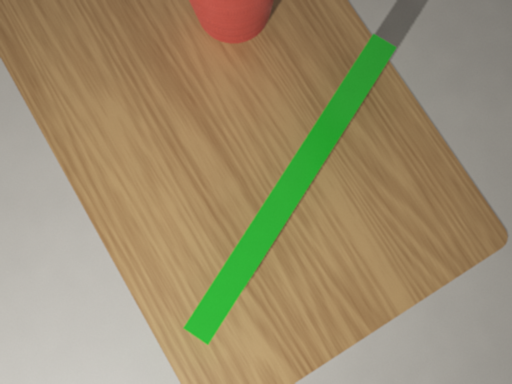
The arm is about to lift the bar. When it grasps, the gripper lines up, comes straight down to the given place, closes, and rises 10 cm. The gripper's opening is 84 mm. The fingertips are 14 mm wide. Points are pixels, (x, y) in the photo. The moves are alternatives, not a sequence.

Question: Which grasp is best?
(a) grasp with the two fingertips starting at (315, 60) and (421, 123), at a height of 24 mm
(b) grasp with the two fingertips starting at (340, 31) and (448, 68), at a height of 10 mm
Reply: (a)

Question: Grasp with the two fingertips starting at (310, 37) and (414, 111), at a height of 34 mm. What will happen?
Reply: The fingers miss it, and close on air.
